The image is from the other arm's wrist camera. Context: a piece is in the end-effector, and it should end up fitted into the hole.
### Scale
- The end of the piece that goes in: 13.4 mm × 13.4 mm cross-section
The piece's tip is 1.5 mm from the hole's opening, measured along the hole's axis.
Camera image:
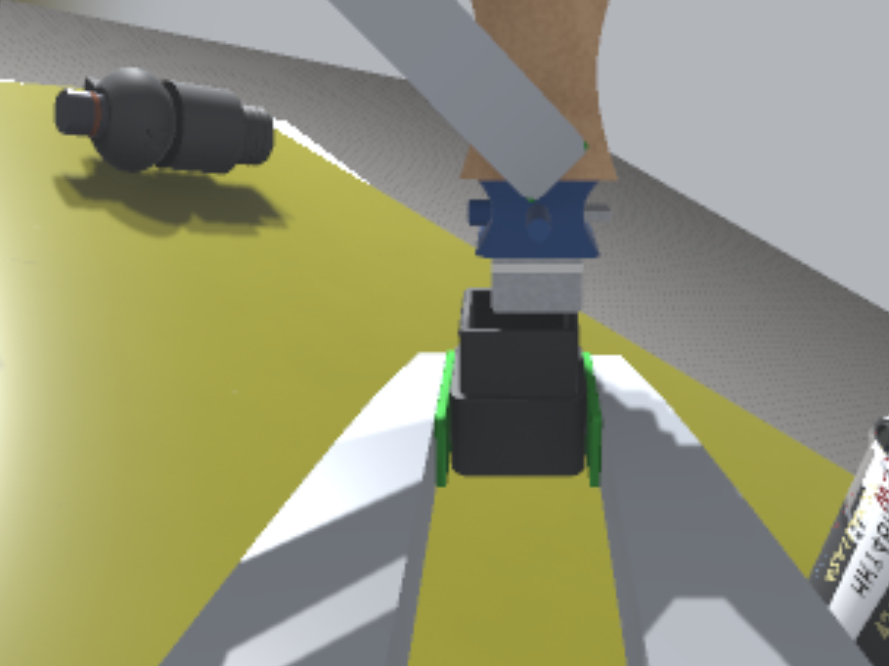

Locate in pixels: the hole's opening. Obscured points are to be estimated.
(519, 308)
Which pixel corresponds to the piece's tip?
(536, 299)
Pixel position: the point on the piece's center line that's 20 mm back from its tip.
(537, 171)
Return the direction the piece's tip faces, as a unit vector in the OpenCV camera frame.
[-0.01, 0.95, 0.33]
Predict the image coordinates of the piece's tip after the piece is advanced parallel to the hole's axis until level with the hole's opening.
(536, 308)
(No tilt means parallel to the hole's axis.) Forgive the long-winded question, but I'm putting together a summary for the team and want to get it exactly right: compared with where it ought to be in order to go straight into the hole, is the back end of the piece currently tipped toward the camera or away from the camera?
Away
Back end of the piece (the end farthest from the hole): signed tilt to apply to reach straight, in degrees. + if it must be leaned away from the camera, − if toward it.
-5.7°
